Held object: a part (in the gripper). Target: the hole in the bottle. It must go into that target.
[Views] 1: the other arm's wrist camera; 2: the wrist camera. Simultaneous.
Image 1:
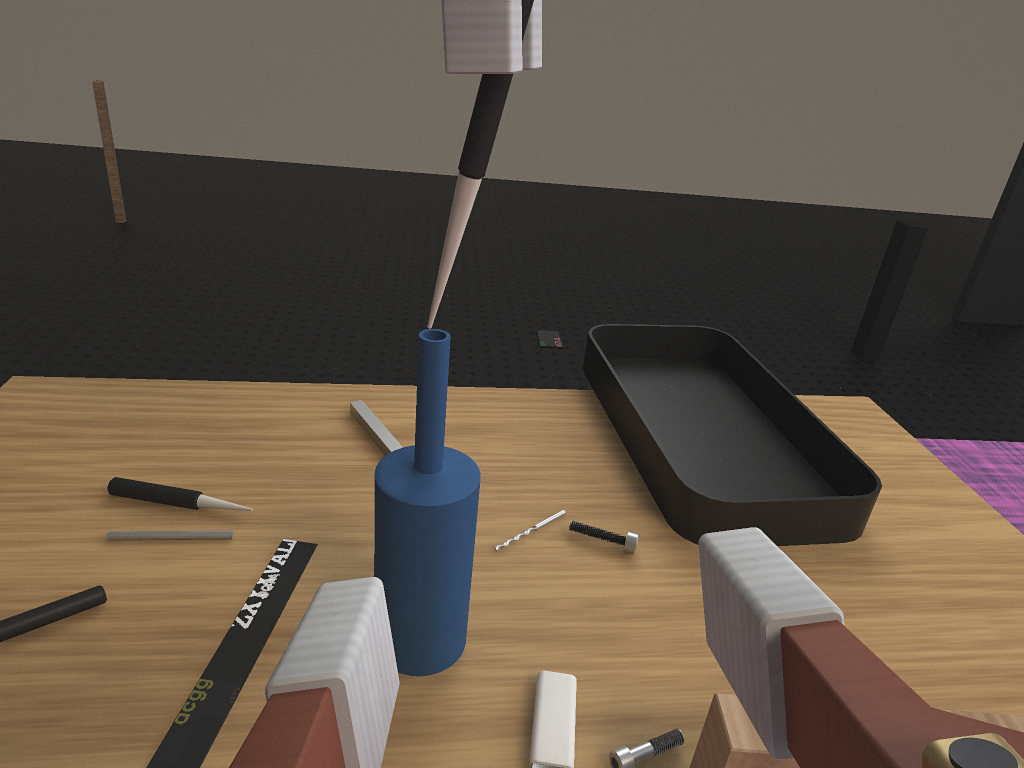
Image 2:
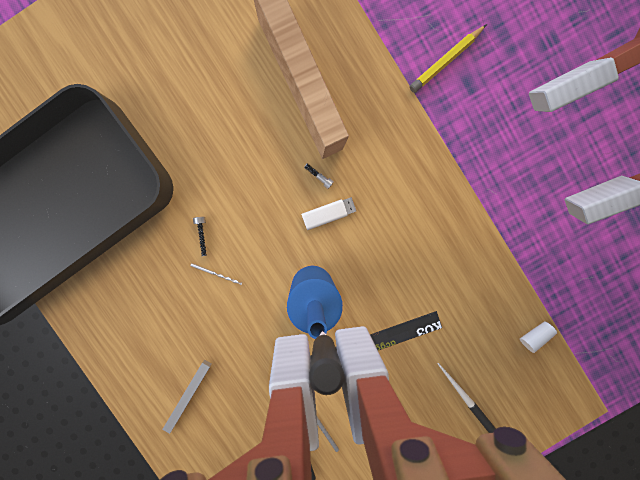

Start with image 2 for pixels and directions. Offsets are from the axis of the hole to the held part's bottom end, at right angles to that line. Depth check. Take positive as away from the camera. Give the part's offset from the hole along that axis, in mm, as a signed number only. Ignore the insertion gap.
+1.0
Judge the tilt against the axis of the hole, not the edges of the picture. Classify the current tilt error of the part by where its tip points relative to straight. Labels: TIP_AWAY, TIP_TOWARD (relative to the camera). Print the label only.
TIP_AWAY
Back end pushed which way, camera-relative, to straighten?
Away from the camera.
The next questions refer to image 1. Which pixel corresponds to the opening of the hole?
[434, 335]
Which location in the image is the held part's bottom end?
[429, 327]
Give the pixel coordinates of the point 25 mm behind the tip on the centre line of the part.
[447, 260]
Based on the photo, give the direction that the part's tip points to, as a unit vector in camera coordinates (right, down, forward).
[-0.29, 0.82, 0.50]
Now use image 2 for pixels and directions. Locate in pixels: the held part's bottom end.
[322, 332]
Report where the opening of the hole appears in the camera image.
[317, 329]
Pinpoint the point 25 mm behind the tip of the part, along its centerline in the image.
[323, 337]
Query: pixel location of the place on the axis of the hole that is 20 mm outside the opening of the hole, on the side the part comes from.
[318, 341]
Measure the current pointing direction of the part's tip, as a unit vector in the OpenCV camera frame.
[0.03, 0.14, 0.99]
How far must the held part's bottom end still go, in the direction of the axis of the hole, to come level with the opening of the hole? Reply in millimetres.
3.7 mm
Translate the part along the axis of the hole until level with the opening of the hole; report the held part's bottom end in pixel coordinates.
[322, 330]
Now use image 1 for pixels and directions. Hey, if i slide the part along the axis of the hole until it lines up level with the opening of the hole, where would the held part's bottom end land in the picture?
[428, 337]
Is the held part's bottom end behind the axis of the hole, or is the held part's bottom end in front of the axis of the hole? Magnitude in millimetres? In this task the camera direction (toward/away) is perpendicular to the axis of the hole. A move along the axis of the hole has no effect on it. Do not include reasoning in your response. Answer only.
2.0 mm in front
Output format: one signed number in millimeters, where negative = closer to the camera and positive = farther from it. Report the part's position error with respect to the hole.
-2.0
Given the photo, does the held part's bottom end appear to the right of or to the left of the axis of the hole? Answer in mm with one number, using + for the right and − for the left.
-1.9
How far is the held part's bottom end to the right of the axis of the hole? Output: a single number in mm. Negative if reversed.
-1.9
